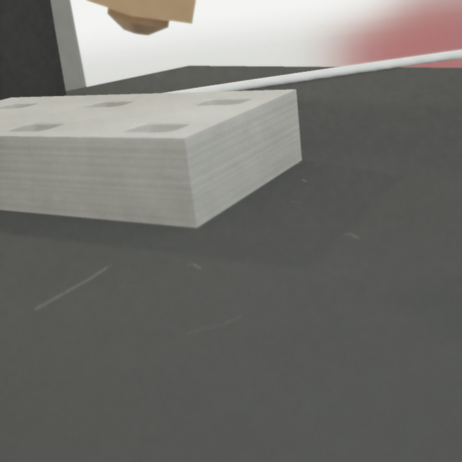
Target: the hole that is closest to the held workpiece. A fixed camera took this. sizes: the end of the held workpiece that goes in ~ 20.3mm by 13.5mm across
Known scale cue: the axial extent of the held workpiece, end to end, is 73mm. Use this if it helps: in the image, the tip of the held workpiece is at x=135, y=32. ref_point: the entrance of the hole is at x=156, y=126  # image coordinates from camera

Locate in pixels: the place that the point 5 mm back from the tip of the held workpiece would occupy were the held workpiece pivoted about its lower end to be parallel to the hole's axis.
x=133, y=16
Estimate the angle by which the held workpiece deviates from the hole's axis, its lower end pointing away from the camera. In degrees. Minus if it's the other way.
3.3
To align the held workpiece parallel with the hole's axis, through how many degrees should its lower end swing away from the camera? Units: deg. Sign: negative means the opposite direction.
-3.3
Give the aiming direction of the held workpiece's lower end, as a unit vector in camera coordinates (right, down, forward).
[-0.19, 0.92, 0.35]
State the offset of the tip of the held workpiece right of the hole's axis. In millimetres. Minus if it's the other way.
-2.1
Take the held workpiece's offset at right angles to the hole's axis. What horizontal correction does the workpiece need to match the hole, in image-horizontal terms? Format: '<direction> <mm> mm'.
right 2.1 mm
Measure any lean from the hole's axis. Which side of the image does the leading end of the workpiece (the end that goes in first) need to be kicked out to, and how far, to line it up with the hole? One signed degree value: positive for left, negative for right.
-17.1°
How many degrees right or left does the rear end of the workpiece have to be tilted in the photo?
17.1° left.
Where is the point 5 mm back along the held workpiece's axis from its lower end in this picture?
x=138, y=16
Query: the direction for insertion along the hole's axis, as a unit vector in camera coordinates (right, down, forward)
[0.11, 0.93, 0.34]
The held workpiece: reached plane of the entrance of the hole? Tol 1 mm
no
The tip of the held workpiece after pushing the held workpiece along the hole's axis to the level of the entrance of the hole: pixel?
x=150, y=126
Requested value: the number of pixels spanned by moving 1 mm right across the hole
3.1
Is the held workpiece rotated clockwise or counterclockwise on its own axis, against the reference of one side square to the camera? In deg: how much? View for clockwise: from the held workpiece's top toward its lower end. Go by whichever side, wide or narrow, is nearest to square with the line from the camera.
31.8° counterclockwise
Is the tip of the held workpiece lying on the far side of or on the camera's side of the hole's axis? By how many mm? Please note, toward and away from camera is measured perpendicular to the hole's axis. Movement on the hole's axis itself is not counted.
1.6 mm to the far side
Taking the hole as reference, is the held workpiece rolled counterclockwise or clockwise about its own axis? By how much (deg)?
21.4° clockwise
